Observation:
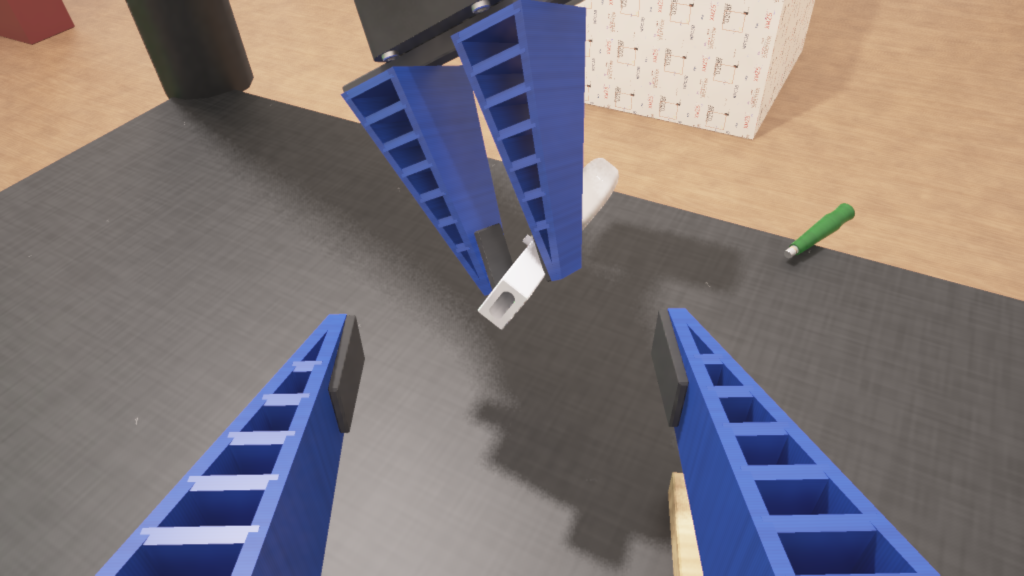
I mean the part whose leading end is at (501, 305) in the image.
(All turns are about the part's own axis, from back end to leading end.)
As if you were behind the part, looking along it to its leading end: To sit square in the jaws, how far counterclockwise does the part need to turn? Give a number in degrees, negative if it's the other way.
31
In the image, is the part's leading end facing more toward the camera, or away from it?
Toward
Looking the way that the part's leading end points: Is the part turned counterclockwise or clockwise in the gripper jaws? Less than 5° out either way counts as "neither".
Clockwise
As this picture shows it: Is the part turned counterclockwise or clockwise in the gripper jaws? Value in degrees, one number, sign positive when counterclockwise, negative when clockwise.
31
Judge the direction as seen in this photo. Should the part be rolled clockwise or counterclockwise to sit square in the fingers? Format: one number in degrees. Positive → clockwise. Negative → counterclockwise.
31
